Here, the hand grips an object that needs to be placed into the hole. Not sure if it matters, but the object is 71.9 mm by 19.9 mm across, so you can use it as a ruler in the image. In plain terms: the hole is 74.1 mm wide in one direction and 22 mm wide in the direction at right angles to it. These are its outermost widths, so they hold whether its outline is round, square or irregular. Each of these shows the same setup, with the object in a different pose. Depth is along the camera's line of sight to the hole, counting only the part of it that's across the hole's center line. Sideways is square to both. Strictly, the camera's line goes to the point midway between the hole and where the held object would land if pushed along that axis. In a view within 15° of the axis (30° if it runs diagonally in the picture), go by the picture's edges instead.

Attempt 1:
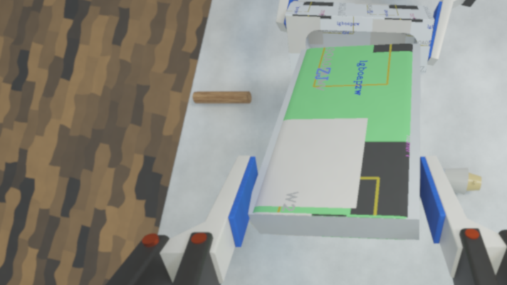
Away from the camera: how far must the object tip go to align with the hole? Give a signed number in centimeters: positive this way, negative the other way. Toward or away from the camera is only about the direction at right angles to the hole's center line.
+0.25
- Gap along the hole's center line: 2.41 cm

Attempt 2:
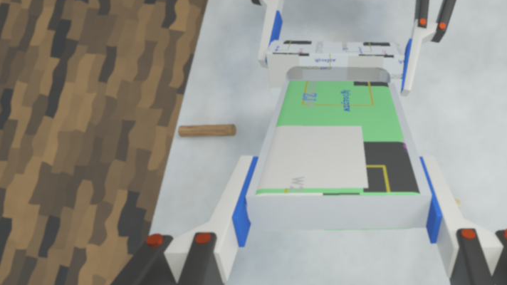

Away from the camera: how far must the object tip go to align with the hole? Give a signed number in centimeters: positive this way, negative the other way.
0.00
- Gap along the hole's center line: 2.28 cm

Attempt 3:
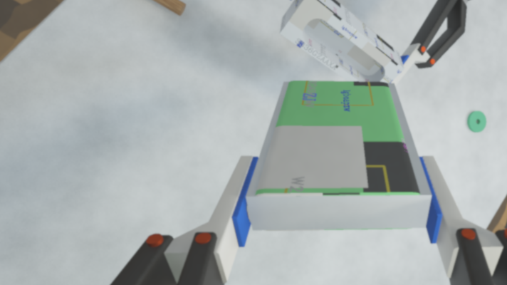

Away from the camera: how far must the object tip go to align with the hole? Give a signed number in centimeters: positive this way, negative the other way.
+0.13
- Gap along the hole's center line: 5.61 cm

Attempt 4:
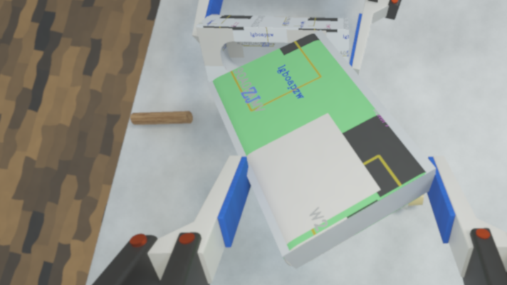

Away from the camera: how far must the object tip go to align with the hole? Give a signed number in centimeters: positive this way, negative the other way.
+0.28
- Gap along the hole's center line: 2.63 cm

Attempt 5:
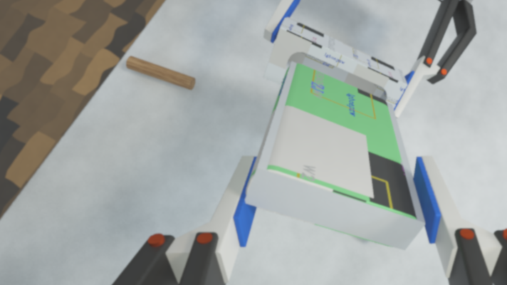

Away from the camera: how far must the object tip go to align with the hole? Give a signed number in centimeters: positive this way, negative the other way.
+0.01
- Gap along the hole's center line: 1.92 cm

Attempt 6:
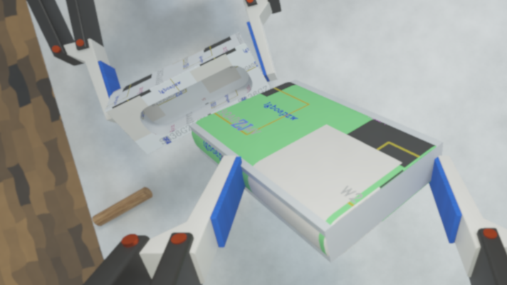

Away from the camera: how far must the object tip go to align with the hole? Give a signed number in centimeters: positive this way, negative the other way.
+0.19
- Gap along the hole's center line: 3.68 cm
